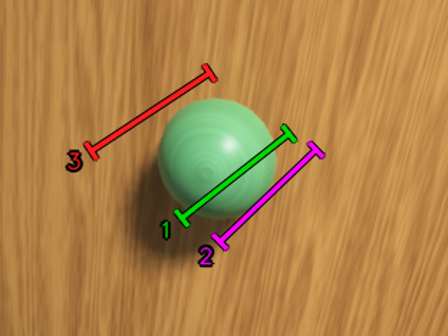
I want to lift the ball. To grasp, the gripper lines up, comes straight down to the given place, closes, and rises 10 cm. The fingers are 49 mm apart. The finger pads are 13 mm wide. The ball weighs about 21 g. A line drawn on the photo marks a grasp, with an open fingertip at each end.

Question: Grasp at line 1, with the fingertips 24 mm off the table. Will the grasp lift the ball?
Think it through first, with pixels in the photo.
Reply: Open fingertips: (181, 218) and (288, 133)
Way in: clear.
The fingers overlap it by 16 mm from their tips.
Width at the pads: 39 mm
Once gripped, the pads press on it about 15° from head-on.
Weight: about 21 g
Center of mass: (218, 160), 7 mm horizontally from the middle of where it's gripped
The pads can hold that.
Answer: Yes.
